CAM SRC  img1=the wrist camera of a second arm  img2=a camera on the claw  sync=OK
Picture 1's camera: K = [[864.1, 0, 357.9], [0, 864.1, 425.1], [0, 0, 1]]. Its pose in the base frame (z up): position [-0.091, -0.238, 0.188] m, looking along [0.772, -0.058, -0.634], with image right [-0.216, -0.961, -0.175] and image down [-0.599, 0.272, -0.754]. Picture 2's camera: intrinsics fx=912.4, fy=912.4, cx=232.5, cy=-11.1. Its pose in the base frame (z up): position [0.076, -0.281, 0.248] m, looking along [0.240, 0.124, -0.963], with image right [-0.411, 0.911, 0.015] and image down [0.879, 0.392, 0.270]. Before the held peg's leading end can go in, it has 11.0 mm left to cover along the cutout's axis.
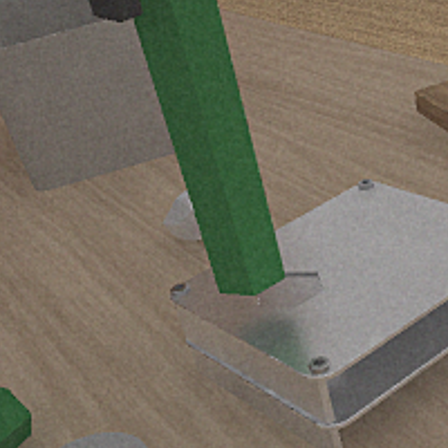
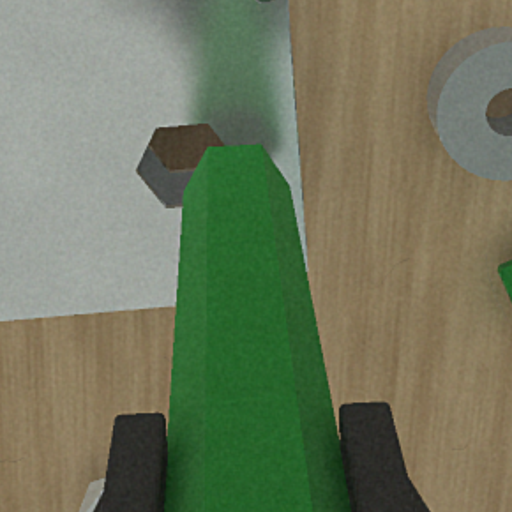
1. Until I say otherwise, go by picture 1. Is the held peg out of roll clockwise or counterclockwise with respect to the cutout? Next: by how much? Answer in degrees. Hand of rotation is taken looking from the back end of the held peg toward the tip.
clockwise, 2.6°
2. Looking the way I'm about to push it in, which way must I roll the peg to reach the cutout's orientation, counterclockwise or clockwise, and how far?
Counterclockwise, 2.6°.
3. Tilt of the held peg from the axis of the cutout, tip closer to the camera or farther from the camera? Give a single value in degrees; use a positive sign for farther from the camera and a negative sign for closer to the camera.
2.7
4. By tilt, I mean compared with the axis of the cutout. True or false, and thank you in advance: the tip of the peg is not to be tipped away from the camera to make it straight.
True
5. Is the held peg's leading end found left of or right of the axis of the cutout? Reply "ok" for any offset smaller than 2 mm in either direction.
left
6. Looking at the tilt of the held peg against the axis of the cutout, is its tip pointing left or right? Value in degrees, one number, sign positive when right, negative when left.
-0.6
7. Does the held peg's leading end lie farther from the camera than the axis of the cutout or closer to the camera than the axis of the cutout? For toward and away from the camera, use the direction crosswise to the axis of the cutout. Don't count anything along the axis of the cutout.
closer
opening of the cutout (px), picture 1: [289, 289]
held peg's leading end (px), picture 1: [251, 277]
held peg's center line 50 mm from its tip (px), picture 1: [212, 137]
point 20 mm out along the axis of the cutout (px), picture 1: [275, 238]
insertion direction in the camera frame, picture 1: [0.18, 0.75, 0.63]
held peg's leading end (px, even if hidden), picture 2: [236, 186]
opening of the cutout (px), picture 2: [186, 166]
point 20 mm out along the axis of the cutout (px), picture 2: [183, 205]
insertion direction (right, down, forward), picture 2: [-0.01, -0.27, 0.96]
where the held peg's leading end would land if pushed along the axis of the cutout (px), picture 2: [235, 165]
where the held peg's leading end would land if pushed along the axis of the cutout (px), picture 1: [259, 305]
